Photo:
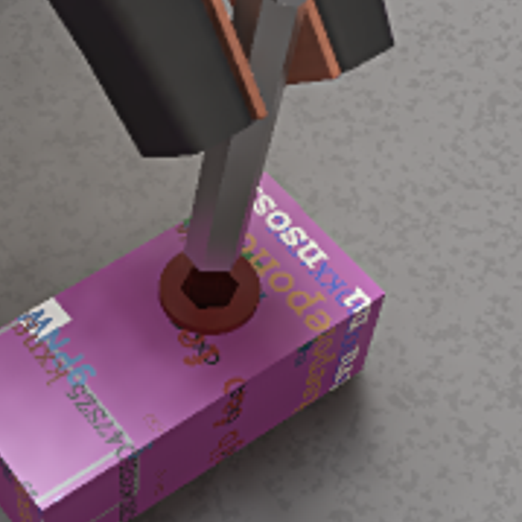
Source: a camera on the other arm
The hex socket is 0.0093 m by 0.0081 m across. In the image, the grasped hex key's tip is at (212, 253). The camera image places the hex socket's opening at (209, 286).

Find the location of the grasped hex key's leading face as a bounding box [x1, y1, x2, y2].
[188, 236, 236, 271]

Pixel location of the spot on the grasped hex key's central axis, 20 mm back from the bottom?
(233, 161)

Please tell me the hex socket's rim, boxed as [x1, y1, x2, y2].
[181, 264, 238, 308]

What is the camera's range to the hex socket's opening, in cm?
21.4 cm

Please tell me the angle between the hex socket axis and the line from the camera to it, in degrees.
35

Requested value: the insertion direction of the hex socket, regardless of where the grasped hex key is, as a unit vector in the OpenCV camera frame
[0.05, 0.49, 0.87]

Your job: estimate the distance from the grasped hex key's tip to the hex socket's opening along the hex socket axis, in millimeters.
8.6

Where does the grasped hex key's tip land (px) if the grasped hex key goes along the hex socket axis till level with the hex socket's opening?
(208, 286)

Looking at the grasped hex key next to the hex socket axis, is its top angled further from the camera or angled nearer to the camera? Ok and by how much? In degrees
4 degrees further

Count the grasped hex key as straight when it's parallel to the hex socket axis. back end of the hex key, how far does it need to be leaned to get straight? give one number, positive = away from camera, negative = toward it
-4°

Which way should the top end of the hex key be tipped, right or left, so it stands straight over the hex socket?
It should be tipped left.

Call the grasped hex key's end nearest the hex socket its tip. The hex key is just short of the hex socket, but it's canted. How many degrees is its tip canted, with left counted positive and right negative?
+5°

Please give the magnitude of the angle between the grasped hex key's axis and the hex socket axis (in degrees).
6
